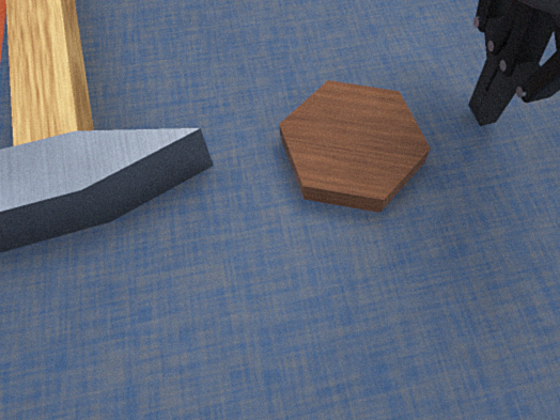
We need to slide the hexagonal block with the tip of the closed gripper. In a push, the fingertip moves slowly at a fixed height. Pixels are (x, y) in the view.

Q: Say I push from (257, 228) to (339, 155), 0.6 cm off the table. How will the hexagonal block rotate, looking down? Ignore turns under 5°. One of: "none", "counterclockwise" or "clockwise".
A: none
